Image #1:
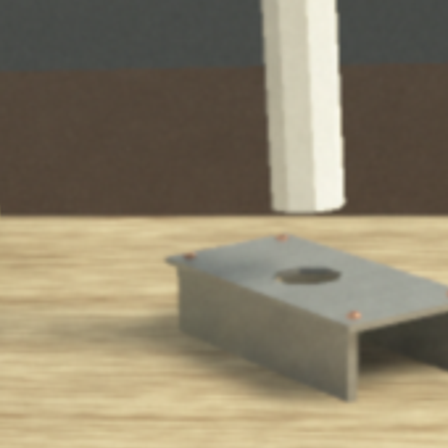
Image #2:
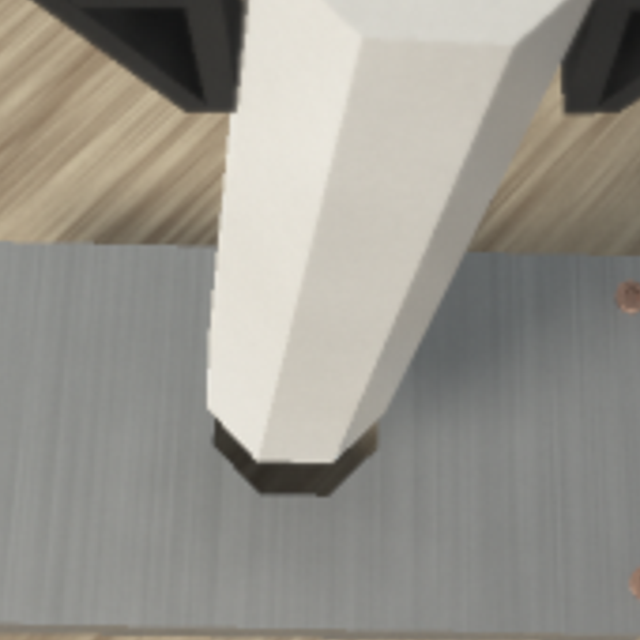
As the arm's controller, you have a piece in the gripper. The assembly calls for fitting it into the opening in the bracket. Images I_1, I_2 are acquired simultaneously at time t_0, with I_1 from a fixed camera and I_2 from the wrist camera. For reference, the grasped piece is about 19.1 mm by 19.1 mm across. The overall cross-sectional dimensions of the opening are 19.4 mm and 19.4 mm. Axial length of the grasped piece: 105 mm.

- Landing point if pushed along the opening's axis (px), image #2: (298, 420)
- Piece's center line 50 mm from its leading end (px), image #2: (340, 217)
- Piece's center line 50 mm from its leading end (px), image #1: (300, 31)
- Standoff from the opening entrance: 20.6 mm
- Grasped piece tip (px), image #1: (308, 206)
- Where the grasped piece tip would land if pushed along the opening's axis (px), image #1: (309, 275)
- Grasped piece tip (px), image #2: (297, 372)
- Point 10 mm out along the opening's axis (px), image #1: (306, 242)
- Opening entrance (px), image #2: (296, 412)
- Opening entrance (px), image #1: (307, 275)
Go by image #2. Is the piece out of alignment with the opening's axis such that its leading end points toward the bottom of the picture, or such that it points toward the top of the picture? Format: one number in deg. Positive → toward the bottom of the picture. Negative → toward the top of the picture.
-1
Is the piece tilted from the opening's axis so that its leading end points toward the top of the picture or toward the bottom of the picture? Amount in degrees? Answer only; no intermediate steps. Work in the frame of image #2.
Up, 1°
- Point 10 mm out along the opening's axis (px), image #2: (296, 390)
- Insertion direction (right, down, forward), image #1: [0.06, 0.95, 0.31]
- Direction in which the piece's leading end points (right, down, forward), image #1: [0.08, 0.97, 0.24]
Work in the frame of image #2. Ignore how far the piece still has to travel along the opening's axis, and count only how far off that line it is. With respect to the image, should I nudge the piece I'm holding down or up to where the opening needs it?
up
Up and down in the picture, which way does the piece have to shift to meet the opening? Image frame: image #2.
Up
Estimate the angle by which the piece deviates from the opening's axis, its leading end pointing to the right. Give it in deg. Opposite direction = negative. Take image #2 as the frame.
-4
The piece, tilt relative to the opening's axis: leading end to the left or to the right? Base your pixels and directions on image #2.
Left
